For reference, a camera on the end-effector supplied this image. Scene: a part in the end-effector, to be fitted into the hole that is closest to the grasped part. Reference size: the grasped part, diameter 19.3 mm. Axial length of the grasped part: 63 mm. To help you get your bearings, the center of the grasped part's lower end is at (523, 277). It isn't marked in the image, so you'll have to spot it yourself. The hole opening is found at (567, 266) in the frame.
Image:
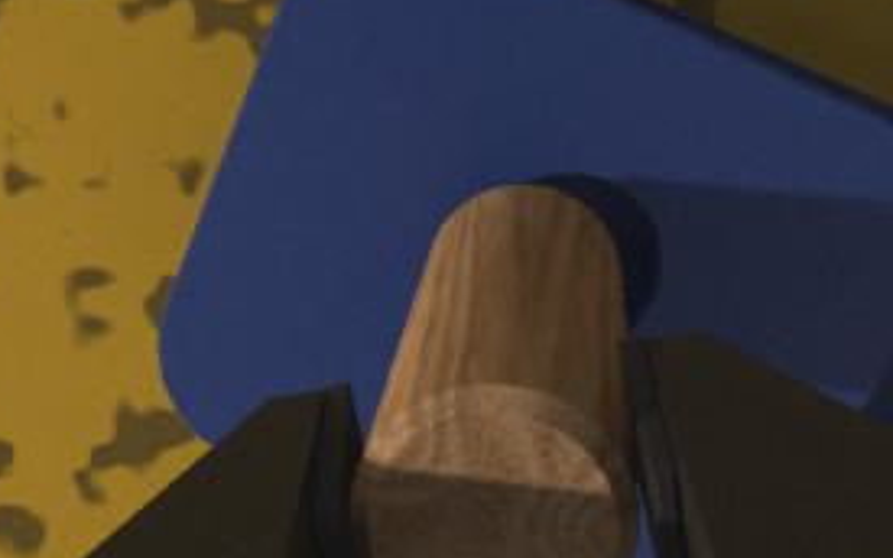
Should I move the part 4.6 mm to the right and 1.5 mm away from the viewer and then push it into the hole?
Not yet. Tilt the part's back end 3 deg to the right, pivoting on its leading end. Then make that move, and push it straight in.
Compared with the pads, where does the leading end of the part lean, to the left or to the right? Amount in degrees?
right, 3 deg
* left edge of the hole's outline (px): (474, 282)
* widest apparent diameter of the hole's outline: 190 px
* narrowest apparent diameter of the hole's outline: 182 px
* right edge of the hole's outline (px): (661, 251)
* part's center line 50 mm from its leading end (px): (501, 459)
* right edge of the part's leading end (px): (605, 264)
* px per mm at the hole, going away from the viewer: 9.4
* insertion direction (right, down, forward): [0.02, -0.37, 0.93]
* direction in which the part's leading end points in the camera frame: [0.08, -0.37, 0.93]
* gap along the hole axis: 6.4 mm
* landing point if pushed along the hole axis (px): (521, 260)
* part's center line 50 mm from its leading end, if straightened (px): (543, 460)
